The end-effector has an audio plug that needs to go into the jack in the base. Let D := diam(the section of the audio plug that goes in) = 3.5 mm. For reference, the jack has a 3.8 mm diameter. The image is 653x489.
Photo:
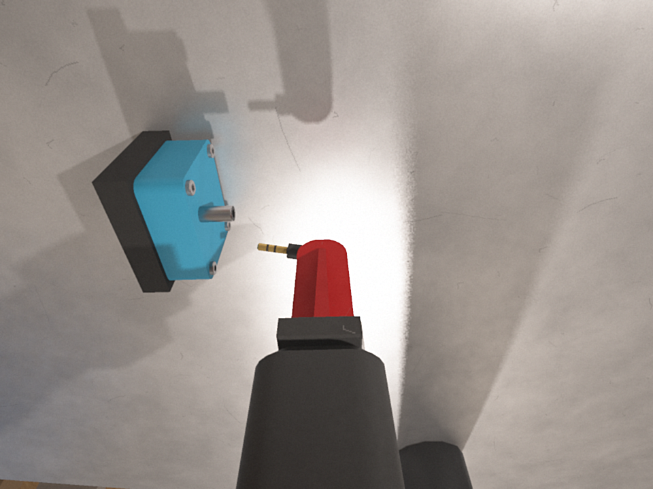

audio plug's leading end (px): [257, 246]
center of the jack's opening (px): [233, 213]
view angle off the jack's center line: 76°
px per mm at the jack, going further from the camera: 0.6
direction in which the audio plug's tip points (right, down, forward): [-0.99, -0.14, 0.03]
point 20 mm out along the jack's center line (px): [276, 212]
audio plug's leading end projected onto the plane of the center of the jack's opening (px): [233, 247]
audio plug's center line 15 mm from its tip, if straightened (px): [290, 245]
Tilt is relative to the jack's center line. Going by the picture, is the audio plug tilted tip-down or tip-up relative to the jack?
tip-up
